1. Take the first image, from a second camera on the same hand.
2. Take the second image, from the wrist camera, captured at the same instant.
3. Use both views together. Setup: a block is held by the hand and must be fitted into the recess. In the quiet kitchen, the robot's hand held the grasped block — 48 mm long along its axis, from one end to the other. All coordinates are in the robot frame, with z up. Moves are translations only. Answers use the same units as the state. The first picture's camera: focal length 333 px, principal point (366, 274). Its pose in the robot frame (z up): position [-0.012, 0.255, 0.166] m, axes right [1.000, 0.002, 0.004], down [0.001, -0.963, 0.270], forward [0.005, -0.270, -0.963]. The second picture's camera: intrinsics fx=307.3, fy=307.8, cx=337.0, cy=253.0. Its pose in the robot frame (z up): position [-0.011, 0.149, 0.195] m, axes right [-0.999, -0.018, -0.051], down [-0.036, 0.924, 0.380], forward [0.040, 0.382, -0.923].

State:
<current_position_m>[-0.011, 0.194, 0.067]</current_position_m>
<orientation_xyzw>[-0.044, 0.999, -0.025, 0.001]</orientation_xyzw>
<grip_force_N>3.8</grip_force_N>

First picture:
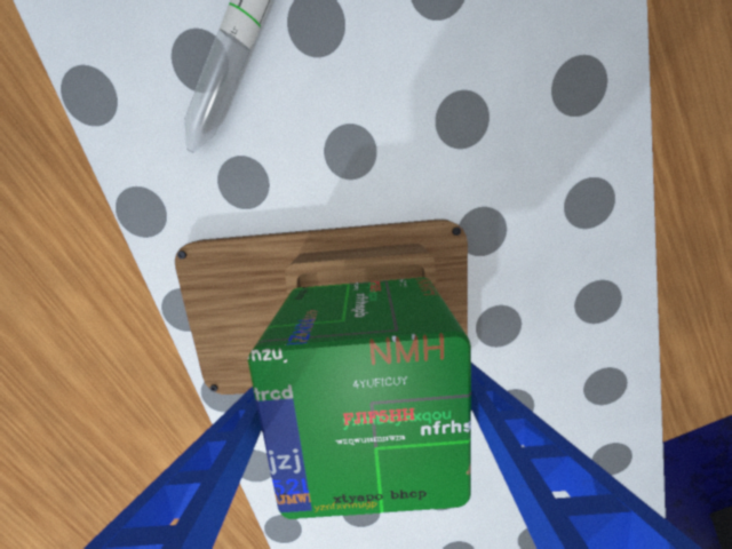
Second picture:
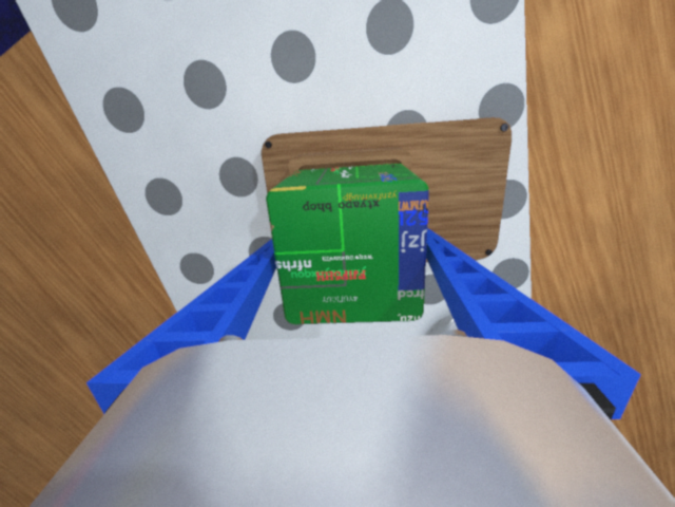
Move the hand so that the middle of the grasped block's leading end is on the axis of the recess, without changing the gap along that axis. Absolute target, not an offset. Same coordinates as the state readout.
[-0.011, 0.194, 0.067]
